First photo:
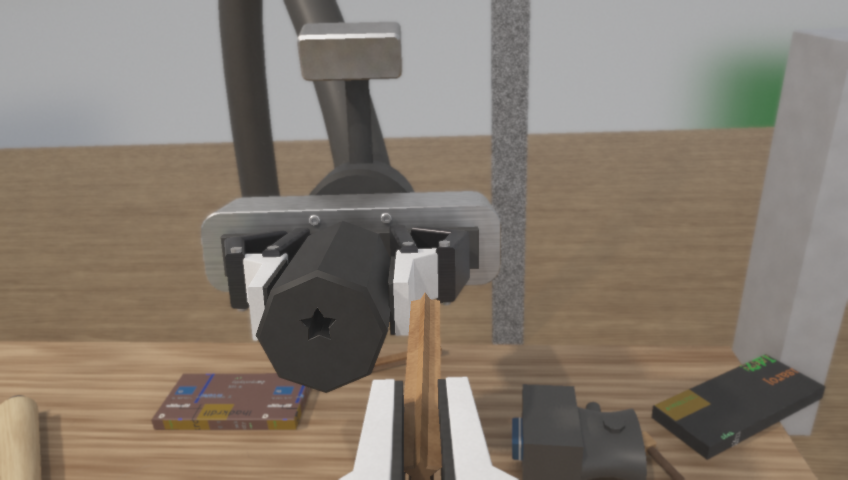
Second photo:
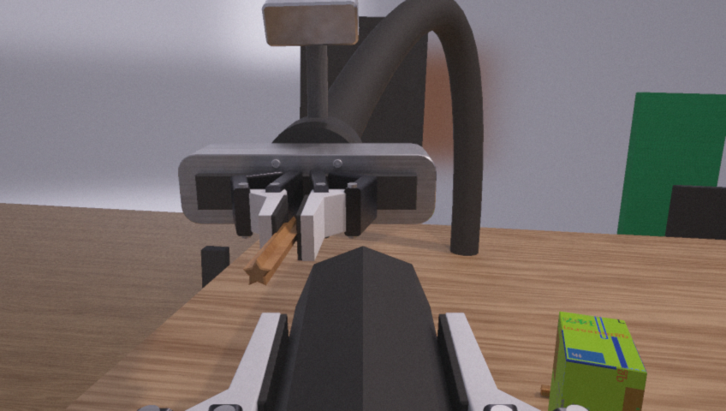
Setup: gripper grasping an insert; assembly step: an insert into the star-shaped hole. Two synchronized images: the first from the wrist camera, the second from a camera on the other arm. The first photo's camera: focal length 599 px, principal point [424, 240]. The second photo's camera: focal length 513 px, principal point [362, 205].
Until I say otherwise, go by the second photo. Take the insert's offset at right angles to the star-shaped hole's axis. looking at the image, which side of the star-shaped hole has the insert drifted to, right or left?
left
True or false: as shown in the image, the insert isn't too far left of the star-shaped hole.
False
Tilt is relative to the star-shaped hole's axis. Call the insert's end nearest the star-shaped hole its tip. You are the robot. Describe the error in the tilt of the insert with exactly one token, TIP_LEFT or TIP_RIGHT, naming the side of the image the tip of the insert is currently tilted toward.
TIP_LEFT
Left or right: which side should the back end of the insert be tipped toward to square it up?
Left
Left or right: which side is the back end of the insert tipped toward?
Right
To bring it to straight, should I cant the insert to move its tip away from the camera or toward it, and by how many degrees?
Tip away from the camera, 10°
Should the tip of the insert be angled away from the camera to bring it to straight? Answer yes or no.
yes
